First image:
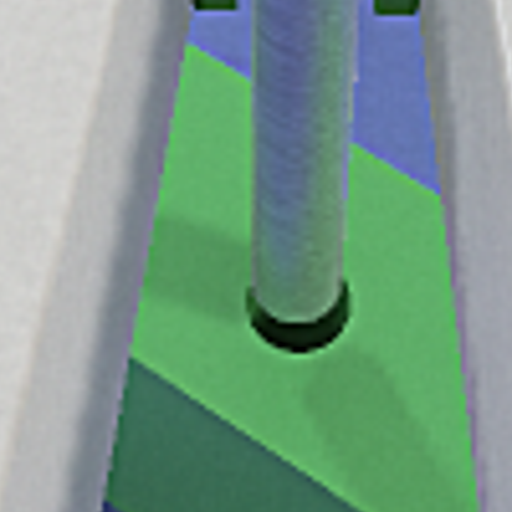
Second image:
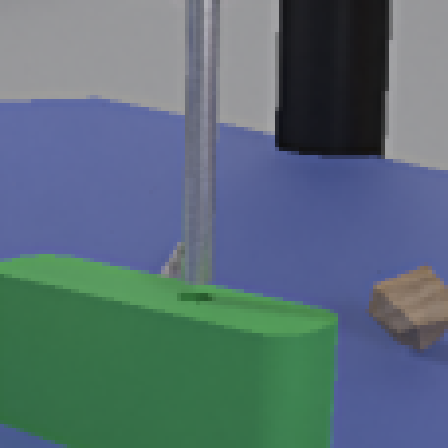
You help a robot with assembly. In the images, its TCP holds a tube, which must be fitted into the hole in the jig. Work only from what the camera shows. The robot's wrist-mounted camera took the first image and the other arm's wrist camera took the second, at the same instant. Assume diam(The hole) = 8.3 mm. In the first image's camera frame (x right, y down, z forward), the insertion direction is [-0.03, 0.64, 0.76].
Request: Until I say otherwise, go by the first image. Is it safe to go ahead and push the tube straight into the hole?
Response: Yes. It's lined up and straight, so push it straight in.
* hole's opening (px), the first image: [298, 302]
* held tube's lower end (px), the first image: [296, 280]
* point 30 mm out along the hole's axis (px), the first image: [304, 113]
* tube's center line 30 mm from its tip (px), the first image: [302, 85]
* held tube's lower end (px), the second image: [197, 281]
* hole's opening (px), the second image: [195, 297]
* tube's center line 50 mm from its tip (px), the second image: [202, 47]
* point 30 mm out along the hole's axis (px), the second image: [199, 159]
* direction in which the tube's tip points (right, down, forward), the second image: [-0.02, 0.98, 0.21]
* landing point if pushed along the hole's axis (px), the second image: [196, 297]
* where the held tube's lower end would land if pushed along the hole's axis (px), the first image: [296, 301]
